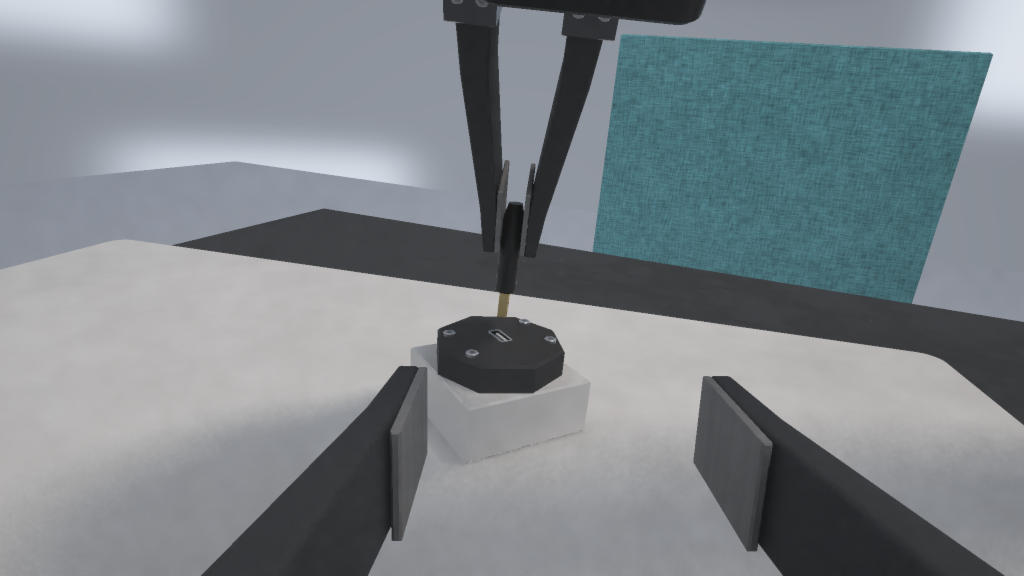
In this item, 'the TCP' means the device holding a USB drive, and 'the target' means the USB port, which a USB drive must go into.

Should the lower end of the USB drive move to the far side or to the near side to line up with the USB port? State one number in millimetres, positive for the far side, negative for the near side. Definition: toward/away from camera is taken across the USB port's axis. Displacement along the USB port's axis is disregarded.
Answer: -0.3
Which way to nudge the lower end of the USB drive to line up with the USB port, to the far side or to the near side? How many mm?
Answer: near side, 0.3 mm
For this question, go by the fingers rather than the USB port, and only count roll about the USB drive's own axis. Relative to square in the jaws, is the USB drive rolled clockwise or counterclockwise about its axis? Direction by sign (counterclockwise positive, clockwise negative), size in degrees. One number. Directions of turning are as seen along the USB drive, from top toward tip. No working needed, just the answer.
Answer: 0
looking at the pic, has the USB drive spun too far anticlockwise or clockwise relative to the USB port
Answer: clockwise
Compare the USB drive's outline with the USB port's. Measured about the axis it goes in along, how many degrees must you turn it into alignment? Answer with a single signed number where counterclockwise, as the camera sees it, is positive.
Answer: +35 degrees
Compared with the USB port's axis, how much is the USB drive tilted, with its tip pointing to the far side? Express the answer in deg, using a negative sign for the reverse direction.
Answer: -2
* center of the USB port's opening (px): [500, 335]
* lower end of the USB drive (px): [502, 313]
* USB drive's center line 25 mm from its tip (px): [508, 263]
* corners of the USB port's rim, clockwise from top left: [489, 331], [498, 330], [510, 339], [502, 341]
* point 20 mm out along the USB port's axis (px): [503, 297]
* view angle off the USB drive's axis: 70 deg
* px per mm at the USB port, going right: 2.0
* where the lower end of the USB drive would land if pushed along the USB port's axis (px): [500, 335]
